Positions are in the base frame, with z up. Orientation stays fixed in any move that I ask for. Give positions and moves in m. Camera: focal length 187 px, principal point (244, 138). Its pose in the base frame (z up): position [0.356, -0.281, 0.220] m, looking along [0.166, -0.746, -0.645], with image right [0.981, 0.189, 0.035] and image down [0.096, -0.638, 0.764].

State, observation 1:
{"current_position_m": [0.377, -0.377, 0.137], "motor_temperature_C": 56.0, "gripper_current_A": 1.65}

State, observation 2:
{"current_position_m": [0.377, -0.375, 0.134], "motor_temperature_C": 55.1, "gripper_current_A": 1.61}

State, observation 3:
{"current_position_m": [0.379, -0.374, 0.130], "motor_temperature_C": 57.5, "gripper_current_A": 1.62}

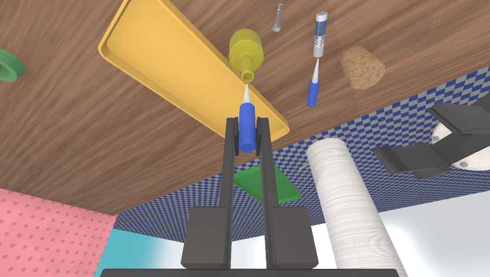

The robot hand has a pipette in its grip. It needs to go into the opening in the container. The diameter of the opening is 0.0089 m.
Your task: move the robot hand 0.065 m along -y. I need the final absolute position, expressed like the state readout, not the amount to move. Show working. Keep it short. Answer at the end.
Now at [0.379, -0.374, 0.130]
Move by [0.000, -0.065, 0.000]
x: 0.379 + 0.000 = 0.379
y: -0.374 - 0.065 = -0.439
z: 0.130 + 0.000 = 0.130
Final answer: [0.379, -0.439, 0.130]

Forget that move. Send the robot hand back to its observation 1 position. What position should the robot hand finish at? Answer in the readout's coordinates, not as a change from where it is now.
[0.377, -0.377, 0.137]

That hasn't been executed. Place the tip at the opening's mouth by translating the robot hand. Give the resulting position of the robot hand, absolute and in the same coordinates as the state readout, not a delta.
[0.380, -0.371, 0.121]
